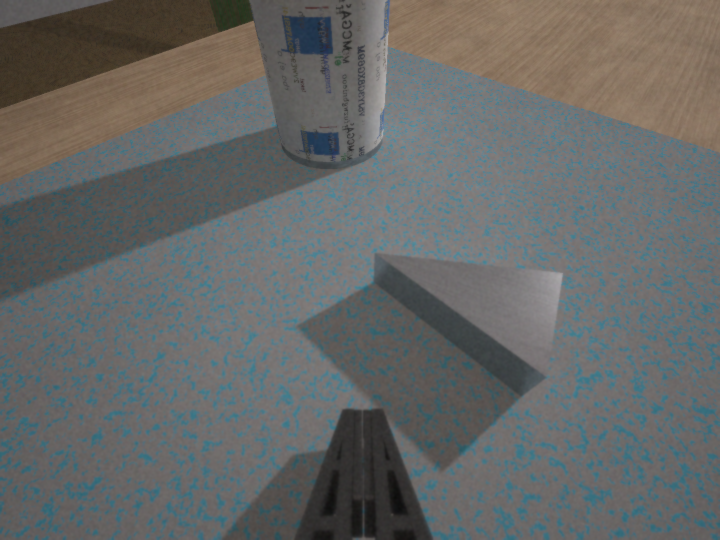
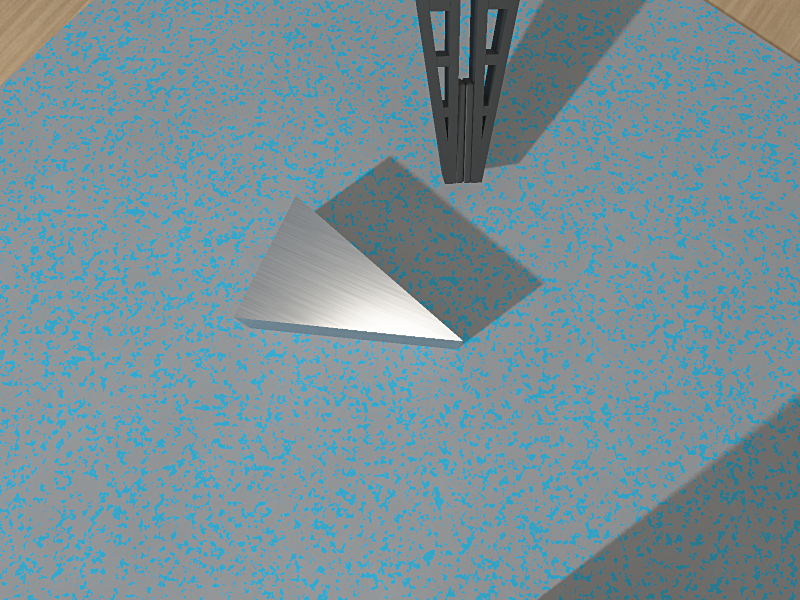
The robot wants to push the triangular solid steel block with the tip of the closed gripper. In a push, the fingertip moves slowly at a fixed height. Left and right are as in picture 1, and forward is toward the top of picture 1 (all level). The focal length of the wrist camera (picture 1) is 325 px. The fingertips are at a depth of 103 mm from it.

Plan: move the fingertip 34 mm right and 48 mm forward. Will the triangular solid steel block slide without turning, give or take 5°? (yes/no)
no

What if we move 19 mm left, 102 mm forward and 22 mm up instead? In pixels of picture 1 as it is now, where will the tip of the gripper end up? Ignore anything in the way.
(320, 168)

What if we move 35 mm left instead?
(251, 424)

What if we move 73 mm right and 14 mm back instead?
(617, 477)

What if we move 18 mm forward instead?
(362, 369)

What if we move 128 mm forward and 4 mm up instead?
(361, 167)
